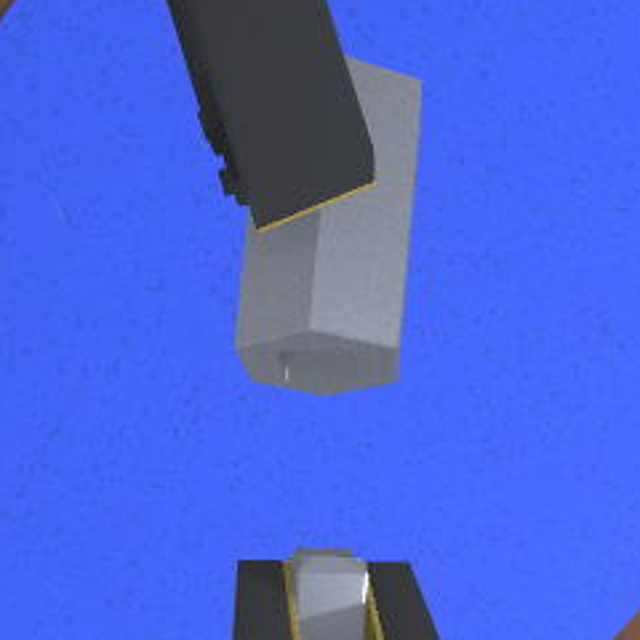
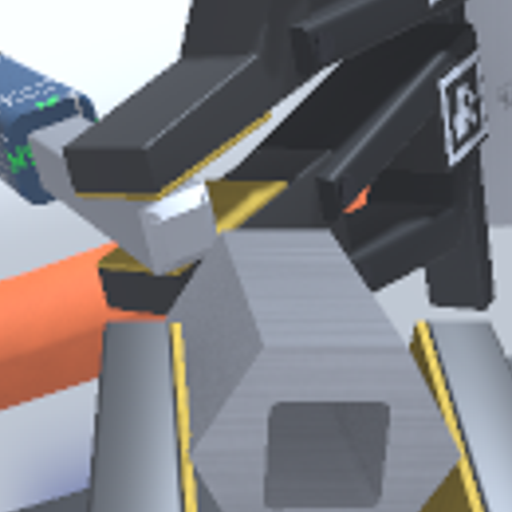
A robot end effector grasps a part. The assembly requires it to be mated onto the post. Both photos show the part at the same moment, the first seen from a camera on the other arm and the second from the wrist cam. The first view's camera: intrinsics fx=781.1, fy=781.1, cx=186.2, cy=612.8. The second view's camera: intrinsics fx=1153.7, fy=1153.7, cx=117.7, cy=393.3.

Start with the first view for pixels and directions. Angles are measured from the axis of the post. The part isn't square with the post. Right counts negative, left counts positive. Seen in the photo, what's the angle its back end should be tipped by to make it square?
2.0°
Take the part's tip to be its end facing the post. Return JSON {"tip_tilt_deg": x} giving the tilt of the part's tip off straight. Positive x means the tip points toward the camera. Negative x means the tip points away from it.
{"tip_tilt_deg": 19.6}
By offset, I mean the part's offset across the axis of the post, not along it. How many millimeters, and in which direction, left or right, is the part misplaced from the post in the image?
3 mm, left
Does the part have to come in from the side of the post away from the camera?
Yes
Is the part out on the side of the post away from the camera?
Yes
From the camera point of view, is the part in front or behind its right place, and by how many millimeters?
Behind, 1 mm
